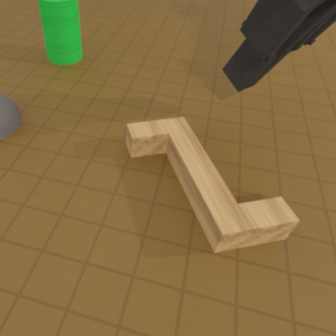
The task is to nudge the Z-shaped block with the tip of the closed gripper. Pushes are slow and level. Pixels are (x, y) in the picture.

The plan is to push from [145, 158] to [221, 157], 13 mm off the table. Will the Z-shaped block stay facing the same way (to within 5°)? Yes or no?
No
